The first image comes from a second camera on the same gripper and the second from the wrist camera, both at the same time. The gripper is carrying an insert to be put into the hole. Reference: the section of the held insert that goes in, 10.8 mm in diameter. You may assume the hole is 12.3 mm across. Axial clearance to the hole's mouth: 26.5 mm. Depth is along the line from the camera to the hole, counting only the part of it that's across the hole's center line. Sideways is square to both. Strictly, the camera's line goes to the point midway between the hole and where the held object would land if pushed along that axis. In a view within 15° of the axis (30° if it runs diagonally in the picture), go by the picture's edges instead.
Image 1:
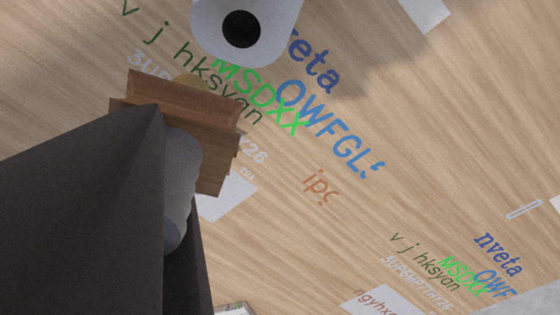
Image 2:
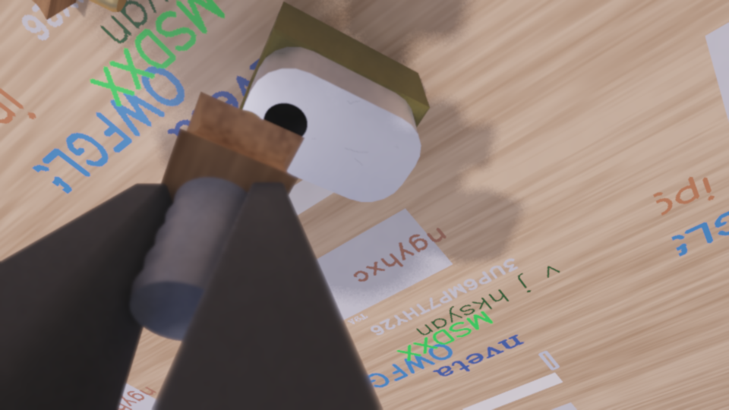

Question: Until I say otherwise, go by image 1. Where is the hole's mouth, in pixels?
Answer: [241, 29]
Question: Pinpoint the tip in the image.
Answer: [191, 89]
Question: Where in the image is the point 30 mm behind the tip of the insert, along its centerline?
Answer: [167, 158]
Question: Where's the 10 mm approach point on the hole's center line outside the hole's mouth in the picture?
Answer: [237, 41]
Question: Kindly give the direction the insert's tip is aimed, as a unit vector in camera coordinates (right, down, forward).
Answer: [-0.01, -0.63, 0.78]
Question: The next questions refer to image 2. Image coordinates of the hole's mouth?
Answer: [285, 123]
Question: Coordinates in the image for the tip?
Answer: [244, 128]
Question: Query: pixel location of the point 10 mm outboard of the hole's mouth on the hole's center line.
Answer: [282, 140]
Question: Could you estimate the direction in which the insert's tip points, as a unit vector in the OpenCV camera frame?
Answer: [-0.01, -0.63, 0.78]
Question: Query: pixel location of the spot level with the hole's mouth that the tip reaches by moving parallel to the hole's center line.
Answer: [260, 81]
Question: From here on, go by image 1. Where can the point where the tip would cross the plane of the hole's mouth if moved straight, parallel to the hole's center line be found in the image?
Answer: [207, 51]
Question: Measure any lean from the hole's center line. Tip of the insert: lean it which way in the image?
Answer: Right
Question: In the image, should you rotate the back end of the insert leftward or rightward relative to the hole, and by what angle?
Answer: Leftward, 2.5°
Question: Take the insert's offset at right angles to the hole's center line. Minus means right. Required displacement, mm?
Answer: -7.5 mm
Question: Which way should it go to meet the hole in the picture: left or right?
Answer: Right
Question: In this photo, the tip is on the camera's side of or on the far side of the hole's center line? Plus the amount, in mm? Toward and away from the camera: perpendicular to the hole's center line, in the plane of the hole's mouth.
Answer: Far side, 11.3 mm
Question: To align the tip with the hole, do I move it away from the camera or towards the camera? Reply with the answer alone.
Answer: Towards
